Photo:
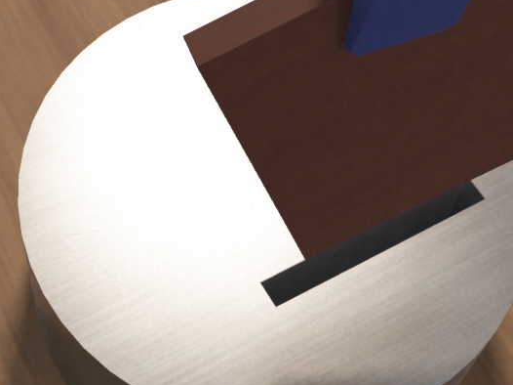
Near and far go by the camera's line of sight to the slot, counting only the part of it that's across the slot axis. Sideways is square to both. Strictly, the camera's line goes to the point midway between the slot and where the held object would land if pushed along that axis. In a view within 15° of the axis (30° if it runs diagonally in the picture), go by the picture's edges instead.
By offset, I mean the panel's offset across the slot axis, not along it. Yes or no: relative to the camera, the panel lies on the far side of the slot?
No
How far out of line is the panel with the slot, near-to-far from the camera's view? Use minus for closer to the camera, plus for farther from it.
-4.7 mm
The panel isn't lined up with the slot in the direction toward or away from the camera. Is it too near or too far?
Too near
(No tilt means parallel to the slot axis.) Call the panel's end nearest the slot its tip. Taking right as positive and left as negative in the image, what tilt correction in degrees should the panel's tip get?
-15°
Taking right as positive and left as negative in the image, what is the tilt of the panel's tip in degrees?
15°
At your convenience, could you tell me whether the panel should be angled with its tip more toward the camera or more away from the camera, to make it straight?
Toward
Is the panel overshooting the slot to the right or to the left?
right
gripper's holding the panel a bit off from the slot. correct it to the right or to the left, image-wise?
to the left
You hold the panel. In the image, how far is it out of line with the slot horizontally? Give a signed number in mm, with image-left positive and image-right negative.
-6.0 mm
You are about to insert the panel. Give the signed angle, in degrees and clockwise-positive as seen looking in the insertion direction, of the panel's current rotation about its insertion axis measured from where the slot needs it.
+9°
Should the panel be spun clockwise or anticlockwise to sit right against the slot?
anticlockwise
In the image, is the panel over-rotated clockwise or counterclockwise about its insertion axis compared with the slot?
clockwise
